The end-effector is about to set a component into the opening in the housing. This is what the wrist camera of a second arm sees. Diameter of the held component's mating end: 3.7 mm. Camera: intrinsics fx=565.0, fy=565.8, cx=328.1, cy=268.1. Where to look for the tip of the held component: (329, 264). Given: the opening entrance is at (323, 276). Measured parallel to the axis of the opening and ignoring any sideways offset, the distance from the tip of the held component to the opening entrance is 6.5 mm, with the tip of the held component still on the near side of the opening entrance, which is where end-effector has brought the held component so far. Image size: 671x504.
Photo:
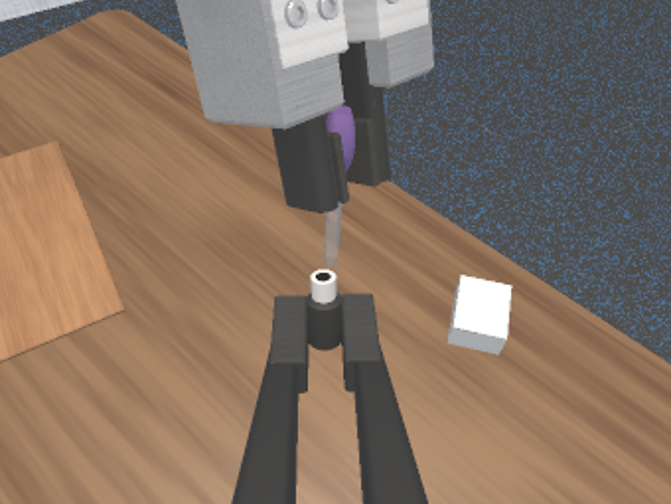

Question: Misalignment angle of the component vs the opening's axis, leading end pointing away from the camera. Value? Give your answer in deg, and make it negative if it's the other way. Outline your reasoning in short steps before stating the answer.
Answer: Leading end at (329, 264)
30 mm back along its center line: (337, 158)
If it were straight, that would be at (327, 156)
The difference has a component of 1.6 px nearer to the camera
At about 1.82 px/mm, that's 1.6 / 1.82 = 0.9 mm
Its back end leans asin(0.9 / 30) = 2° that way, so its leading end points further from the camera
So: 2
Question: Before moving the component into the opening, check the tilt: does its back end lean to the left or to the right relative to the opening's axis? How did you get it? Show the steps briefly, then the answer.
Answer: Leading end at (329, 264)
30 mm back along its center line: (337, 158)
If it were straight, that would be at (327, 156)
The difference has a component of 9.7 px to the right
At about 4.36 px/mm, that's 9.7 / 4.36 = 2.2 mm
Its back end leans asin(2.2 / 30) = 4° that way, so its leading end points to the left
So: right
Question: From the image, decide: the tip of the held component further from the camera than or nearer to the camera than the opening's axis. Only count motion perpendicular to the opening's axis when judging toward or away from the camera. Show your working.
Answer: Leading end at (329, 264), opening at (323, 276)
Gap along the axis ≈ 6.5 mm
Pushed straight in, it lands at (330, 283)
Its miss has a component of 7.3 px nearer to the camera
Scale that way ≈ 2.21 px/mm
Offset = 7.3 / 2.21 = 3.3 mm
So: nearer
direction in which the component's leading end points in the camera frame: [-0.06, 0.80, 0.60]
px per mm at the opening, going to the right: 3.7
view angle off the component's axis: 54 deg
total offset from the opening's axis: 3.8 mm
